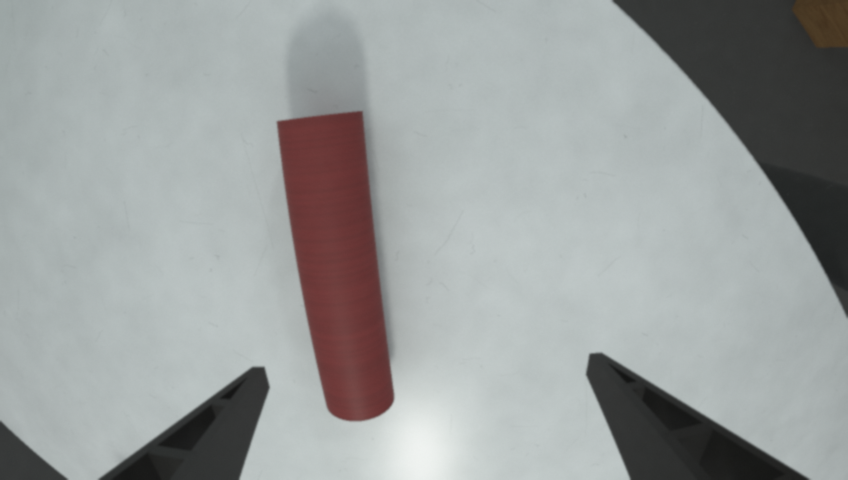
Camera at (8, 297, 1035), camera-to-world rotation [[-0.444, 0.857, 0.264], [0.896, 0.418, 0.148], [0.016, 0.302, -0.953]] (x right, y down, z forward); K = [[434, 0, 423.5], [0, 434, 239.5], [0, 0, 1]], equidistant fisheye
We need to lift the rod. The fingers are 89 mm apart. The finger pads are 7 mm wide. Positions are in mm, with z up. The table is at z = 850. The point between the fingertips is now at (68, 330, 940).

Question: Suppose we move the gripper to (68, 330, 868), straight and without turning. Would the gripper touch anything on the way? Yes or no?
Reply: Yes

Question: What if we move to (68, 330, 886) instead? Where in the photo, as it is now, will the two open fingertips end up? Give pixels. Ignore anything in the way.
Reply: (308, 297) and (539, 287)

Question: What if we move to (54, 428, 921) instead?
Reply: (567, 413) and (754, 376)

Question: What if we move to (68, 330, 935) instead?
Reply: (272, 368) and (582, 355)

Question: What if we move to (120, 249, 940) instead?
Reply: (47, 371) and (249, 395)
